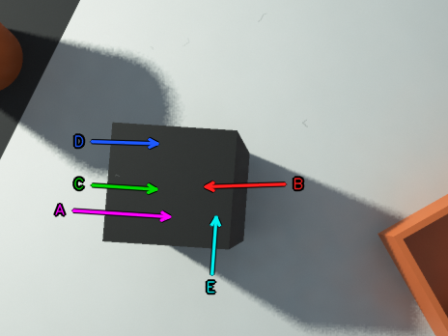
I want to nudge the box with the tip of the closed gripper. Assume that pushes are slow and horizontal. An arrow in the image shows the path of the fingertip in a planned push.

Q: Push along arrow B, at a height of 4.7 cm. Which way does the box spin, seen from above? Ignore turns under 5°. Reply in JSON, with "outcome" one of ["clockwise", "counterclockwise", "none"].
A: {"outcome": "none"}

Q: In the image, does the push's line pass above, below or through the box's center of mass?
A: Through it

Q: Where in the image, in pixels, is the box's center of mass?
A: (187, 190)

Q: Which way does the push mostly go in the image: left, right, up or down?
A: left

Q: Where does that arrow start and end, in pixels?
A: From (284, 184) to (205, 186)
